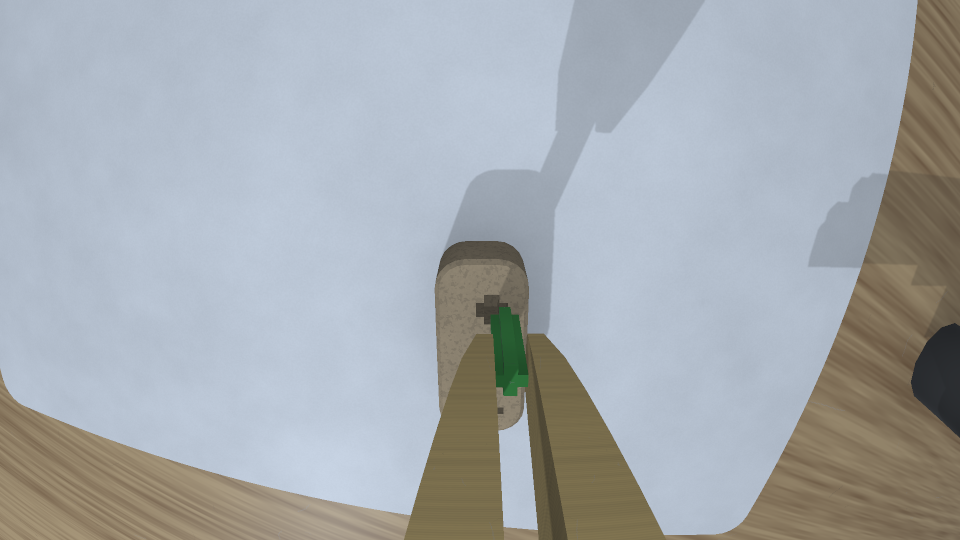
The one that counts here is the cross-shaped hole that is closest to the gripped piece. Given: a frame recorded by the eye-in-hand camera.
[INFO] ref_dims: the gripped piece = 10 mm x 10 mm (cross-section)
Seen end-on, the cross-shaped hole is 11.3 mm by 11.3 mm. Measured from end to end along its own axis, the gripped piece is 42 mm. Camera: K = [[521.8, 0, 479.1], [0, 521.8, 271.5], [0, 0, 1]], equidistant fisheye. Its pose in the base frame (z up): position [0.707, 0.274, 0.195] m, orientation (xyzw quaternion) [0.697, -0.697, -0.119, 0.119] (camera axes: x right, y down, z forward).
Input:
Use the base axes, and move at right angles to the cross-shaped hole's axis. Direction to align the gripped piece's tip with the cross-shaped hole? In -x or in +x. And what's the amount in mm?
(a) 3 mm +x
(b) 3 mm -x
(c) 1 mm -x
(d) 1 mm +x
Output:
a
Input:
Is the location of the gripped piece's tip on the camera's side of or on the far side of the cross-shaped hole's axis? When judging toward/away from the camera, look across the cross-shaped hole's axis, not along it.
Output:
Far side
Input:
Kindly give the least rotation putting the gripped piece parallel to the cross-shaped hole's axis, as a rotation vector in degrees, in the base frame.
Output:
[0, 0, 0]
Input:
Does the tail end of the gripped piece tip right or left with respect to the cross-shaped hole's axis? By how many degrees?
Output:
0.0°
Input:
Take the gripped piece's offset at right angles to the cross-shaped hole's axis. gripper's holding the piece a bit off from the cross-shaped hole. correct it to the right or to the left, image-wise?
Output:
to the left
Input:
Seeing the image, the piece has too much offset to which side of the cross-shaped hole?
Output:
The right
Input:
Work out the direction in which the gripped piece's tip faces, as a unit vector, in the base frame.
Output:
[0.00, 0.00, -1.00]
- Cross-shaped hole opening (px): (491,309)
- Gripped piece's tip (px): (504,319)
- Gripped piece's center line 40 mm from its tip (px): (510,377)
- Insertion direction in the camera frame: [0.00, -0.33, 0.94]
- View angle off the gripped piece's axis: 24.7°
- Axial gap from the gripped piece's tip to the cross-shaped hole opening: 2 mm
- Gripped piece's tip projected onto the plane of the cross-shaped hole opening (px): (504,317)
